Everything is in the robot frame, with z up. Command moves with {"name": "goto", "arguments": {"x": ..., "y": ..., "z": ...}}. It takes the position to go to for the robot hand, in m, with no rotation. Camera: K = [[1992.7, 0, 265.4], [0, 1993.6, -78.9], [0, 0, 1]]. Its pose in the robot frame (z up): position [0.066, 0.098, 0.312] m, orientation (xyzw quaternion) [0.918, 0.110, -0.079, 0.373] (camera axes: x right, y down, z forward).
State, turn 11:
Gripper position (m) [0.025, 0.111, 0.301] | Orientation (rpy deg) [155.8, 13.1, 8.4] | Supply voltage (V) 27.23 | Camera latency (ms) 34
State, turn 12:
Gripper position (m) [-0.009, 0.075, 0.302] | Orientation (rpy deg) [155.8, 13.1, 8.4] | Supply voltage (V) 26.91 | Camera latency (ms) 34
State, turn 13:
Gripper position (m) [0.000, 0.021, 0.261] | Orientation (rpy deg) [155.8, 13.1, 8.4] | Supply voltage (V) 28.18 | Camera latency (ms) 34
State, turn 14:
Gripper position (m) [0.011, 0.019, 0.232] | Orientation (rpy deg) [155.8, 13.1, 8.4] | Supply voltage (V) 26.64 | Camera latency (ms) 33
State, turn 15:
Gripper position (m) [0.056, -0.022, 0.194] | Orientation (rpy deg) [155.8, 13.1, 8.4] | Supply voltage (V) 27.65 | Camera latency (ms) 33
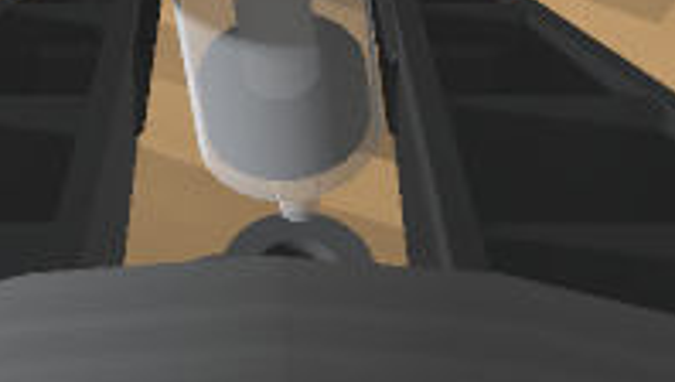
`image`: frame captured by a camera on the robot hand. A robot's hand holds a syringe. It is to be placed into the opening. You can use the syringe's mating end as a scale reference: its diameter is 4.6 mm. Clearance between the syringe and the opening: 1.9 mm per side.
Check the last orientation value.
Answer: [155.8, 13.1, 8.4]
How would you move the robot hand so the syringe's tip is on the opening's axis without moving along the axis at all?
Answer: {"name": "goto", "arguments": {"x": 0.056, "y": -0.022, "z": 0.196}}
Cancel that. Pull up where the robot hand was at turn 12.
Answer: [-0.009, 0.075, 0.302]
